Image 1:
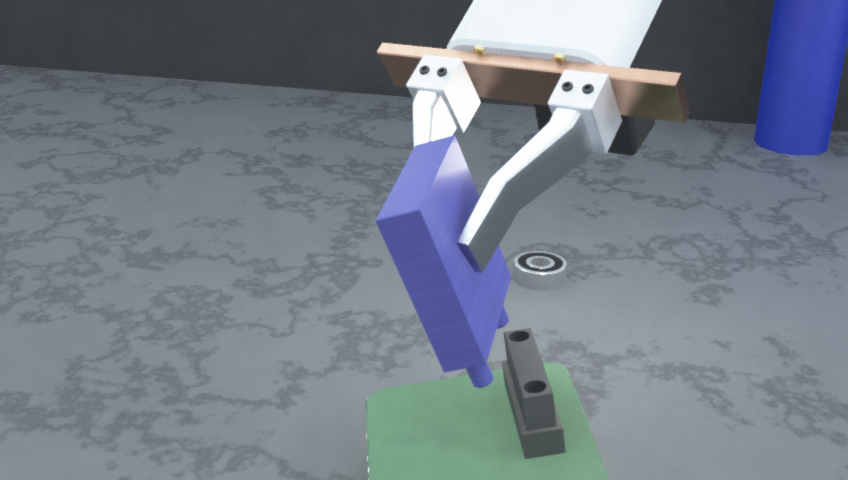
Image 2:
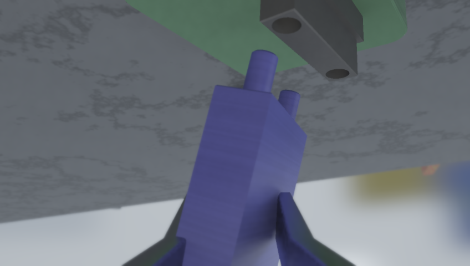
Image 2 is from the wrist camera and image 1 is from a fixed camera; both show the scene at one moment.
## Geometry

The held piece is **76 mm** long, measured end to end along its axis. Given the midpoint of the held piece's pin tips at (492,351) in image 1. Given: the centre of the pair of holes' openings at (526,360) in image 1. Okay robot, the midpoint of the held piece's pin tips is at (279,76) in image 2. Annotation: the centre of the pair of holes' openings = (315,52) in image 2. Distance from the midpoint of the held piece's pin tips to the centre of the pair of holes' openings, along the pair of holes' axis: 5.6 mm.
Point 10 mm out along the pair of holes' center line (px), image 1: (524,337)
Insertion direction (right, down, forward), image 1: [0.14, 0.90, 0.42]
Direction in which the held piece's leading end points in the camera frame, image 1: [0.36, 0.84, 0.41]
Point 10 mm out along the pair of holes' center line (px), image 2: (315,81)
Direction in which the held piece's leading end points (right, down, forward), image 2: [0.24, -0.96, 0.11]
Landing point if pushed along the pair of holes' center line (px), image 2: (280,61)
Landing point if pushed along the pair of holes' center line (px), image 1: (493,364)
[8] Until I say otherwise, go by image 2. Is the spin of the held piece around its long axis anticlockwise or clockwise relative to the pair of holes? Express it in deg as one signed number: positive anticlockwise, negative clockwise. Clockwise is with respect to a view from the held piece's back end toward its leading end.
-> -18
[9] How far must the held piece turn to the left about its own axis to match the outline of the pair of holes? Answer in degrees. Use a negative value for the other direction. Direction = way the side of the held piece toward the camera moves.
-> 18
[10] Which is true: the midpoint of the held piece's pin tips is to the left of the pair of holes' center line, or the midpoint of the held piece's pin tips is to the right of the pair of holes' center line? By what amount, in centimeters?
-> 1.12 cm left
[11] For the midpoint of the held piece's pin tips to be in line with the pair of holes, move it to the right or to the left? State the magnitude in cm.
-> 1.12 cm right
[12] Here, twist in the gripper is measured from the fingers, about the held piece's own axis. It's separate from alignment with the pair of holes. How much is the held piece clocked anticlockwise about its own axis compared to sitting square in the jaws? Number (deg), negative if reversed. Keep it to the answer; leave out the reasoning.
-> 20
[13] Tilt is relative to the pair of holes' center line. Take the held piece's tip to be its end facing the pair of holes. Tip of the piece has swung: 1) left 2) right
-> 2
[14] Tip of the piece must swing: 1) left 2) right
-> 1
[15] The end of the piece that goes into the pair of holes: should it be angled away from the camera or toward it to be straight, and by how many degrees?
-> Away from the camera, 6°
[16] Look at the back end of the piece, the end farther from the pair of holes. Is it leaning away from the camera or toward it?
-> Away
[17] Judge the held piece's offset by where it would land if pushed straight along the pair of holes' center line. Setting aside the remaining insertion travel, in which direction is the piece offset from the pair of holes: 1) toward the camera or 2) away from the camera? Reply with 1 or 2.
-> 2
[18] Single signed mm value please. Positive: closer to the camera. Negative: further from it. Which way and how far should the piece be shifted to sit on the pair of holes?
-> 5.1
